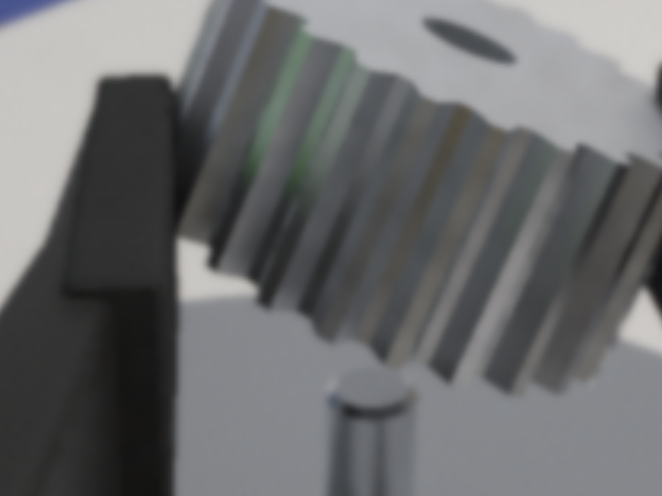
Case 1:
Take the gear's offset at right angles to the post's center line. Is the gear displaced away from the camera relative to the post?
No
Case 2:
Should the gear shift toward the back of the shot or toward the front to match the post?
Toward the back
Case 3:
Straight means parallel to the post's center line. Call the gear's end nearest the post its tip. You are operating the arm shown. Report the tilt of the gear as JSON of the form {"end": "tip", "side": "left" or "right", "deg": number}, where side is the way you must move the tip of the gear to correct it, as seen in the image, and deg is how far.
{"end": "tip", "side": "right", "deg": 22}
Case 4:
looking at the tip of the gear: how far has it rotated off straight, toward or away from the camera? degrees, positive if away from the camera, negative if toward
-4°
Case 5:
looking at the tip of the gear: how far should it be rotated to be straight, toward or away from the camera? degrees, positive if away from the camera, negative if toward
+4°
